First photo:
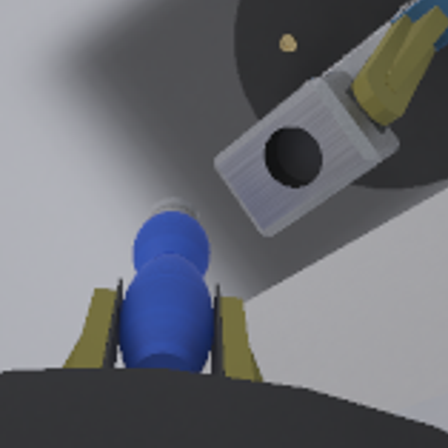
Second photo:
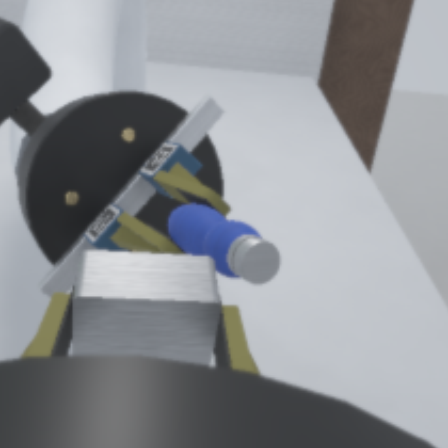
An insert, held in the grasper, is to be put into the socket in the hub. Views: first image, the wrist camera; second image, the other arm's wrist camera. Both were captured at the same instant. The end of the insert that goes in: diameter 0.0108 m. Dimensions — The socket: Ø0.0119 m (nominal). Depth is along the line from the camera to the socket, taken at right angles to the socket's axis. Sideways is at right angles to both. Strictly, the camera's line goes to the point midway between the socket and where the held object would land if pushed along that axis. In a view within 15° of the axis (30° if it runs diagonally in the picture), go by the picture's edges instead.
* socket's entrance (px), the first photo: x=292, y=157
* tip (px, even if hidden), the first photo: x=173, y=220
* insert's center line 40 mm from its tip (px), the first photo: x=166, y=331
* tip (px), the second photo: x=261, y=263
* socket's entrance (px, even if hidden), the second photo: x=138, y=279
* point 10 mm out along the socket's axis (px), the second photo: x=138, y=252
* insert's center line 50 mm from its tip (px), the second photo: x=183, y=222
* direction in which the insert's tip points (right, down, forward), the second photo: [0.35, 0.14, -0.93]
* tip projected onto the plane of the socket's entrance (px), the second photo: x=264, y=272
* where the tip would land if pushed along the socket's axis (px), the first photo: x=181, y=216
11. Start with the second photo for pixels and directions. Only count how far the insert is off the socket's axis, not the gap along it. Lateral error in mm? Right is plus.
28.8 mm
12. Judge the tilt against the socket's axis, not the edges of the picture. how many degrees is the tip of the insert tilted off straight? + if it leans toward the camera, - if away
+22.1°
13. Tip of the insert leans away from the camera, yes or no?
No
